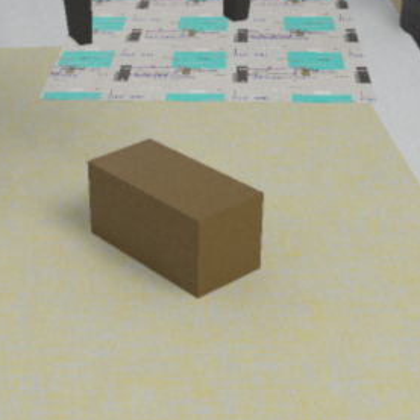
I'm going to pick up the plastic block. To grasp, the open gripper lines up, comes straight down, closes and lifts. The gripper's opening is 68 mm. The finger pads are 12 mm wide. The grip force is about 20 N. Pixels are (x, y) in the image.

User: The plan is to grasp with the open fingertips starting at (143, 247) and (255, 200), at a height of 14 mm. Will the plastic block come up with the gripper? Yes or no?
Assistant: Yes
